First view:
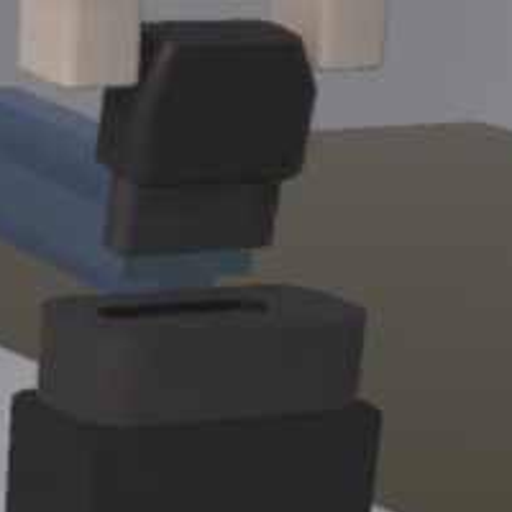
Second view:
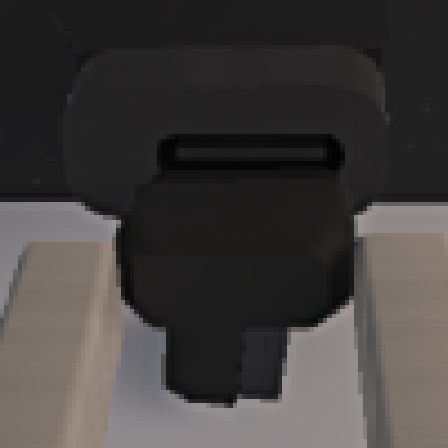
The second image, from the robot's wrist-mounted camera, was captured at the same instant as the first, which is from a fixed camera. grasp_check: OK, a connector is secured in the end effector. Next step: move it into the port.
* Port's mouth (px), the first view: (182, 309)
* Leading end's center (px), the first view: (187, 243)
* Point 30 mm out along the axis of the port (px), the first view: (201, 69)
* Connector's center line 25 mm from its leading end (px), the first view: (217, 49)
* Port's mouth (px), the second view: (249, 156)
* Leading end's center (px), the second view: (244, 191)
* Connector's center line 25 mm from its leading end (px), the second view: (232, 282)
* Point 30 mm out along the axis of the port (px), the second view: (233, 292)
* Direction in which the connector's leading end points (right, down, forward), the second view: [0.10, -0.41, 0.90]
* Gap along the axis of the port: 8.4 mm
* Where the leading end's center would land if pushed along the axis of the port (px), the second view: (248, 158)
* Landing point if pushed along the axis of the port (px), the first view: (181, 308)

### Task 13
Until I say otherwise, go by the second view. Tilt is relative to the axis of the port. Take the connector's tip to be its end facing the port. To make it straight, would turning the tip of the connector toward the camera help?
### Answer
Yes
